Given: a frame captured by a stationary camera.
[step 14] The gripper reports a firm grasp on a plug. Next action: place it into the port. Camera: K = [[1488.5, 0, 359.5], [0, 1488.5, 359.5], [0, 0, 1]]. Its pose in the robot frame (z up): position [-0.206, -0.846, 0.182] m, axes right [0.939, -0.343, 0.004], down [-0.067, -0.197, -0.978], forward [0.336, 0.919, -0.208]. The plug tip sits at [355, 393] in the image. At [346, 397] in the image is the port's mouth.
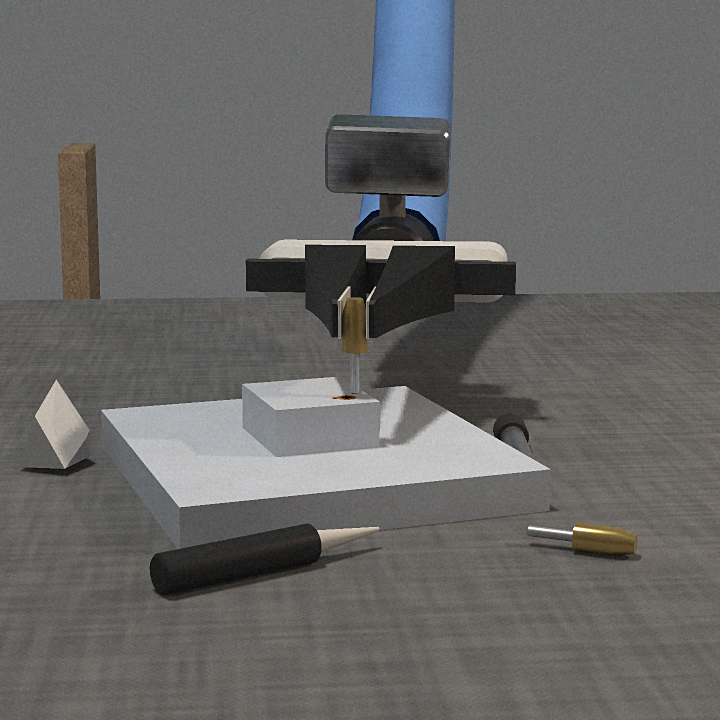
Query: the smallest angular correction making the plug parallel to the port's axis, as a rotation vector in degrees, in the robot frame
[0, 0, 0]
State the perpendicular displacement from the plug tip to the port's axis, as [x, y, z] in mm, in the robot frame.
[-3.6, 0.4, 0.0]
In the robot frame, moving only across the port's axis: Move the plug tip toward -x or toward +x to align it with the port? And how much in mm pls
-x, 4 mm
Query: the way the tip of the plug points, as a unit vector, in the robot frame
[0.01, 0.00, -1.00]
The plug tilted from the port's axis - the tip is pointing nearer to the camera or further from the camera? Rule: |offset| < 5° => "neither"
neither
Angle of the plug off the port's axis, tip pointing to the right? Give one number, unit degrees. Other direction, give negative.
0.4
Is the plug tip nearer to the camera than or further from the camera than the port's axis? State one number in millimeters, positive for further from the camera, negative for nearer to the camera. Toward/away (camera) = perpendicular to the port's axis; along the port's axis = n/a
1
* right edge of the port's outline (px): [352, 397]
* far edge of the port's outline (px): [346, 396]
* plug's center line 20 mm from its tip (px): [354, 346]
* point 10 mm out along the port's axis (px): [346, 374]
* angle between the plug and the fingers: 90.0°
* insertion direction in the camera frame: [0.00, 0.98, 0.21]
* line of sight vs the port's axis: 76.6°
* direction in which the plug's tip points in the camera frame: [0.00, 0.98, 0.21]
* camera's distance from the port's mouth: 62.3 cm
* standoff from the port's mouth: 2 mm
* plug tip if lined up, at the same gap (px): [346, 393]
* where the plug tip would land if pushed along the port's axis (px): [355, 397]
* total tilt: 0.5°
